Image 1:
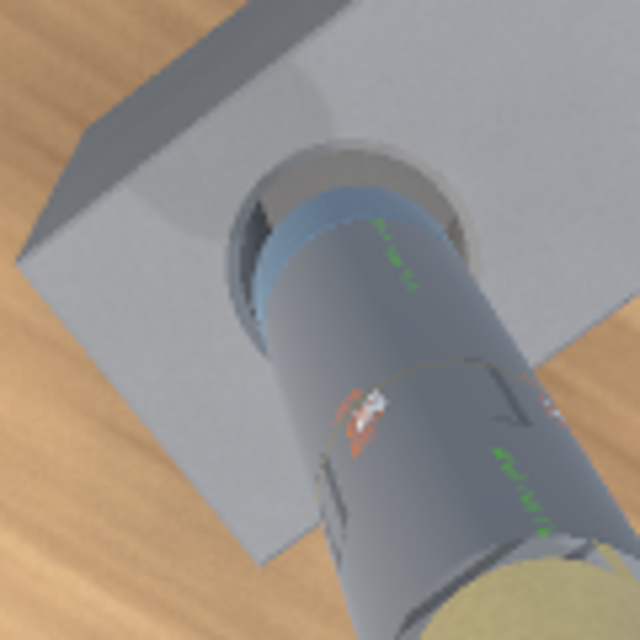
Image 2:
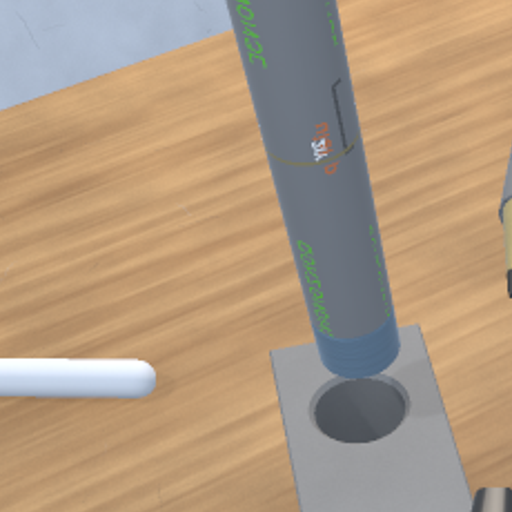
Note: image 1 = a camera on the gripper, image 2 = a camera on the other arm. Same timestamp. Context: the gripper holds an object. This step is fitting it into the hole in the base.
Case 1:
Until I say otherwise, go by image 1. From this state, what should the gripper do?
Tilt the object's back end 6.8 degrees to the left, pivoting on its leading end. Move the object 2.7 mm toward the bottom of the picture. Then slide it straight in.

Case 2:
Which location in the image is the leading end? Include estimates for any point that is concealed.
(356, 288)

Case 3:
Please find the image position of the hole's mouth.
(353, 268)

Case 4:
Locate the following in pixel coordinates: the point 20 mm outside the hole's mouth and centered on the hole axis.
(350, 319)

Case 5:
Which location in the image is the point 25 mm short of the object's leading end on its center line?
(388, 357)

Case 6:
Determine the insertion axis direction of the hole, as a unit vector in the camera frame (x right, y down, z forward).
[0.00, -0.41, 0.91]

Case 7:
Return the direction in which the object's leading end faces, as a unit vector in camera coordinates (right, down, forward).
[-0.12, -0.40, 0.91]

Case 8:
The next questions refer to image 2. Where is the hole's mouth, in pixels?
(359, 406)

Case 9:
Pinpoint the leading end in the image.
(360, 349)

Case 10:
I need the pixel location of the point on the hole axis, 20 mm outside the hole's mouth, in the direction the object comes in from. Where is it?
(350, 344)

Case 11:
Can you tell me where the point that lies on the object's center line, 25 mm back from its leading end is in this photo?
(342, 272)

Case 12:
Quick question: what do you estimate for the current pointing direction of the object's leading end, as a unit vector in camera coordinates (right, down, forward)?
[0.07, 0.56, 0.83]

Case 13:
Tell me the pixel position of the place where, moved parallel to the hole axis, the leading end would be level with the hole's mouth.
(368, 410)

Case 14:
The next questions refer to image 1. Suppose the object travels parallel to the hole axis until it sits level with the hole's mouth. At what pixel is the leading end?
(358, 240)
